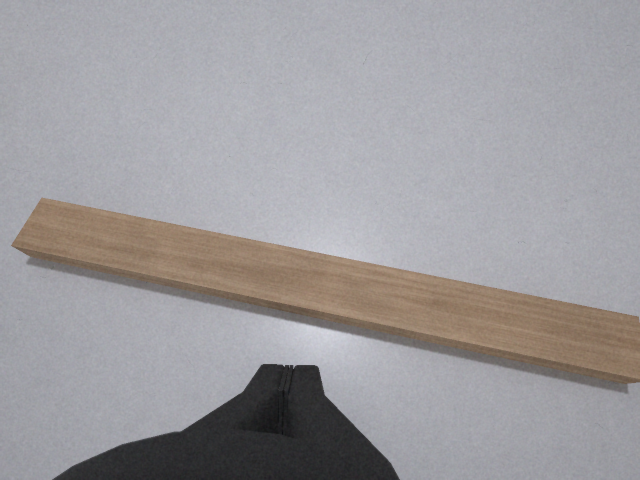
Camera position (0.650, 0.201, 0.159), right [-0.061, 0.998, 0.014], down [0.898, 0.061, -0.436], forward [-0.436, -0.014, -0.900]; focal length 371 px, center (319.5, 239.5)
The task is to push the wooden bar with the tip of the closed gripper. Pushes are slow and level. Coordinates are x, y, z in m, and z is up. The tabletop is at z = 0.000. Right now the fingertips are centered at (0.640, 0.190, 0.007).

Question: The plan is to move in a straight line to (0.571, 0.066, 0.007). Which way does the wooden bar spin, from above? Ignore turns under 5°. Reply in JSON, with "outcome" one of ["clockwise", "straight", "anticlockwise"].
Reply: {"outcome": "clockwise"}

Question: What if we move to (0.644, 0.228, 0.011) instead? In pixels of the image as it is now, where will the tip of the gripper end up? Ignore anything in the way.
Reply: (389, 404)

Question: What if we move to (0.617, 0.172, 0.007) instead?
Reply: (250, 323)

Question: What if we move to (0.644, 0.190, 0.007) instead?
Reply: (287, 399)
